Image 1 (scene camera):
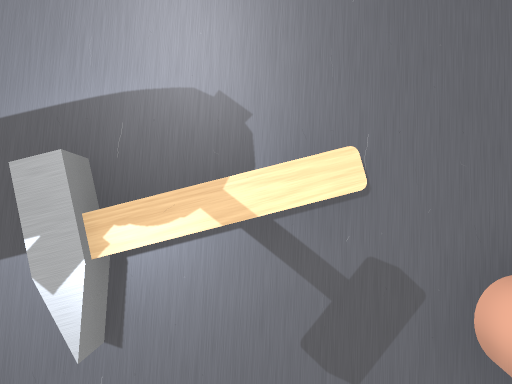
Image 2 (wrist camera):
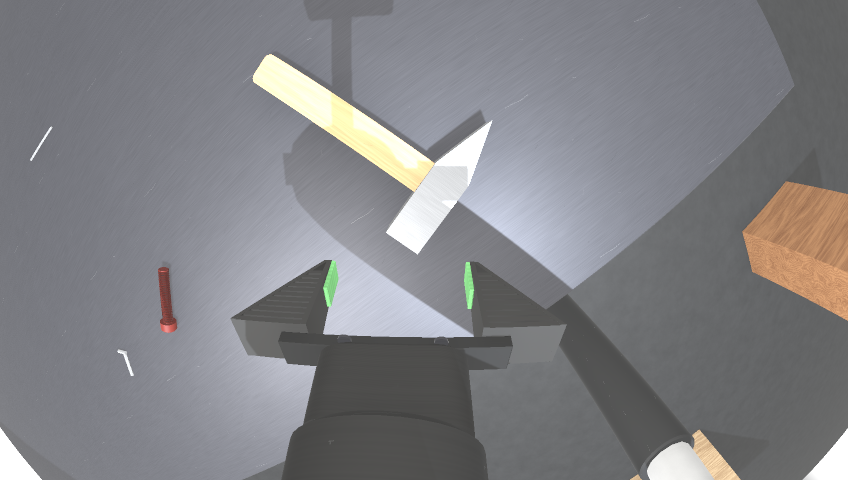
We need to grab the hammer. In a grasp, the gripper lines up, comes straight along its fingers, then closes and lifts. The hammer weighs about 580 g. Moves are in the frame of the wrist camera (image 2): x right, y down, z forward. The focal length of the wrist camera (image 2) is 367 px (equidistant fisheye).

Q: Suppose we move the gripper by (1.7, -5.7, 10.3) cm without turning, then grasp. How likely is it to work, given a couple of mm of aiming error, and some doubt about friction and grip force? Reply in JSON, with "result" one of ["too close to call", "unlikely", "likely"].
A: {"result": "too close to call"}

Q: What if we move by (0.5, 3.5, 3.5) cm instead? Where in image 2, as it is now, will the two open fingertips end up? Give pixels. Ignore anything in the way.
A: (360, 324) and (465, 325)

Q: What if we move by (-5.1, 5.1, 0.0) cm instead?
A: (250, 362) and (361, 372)
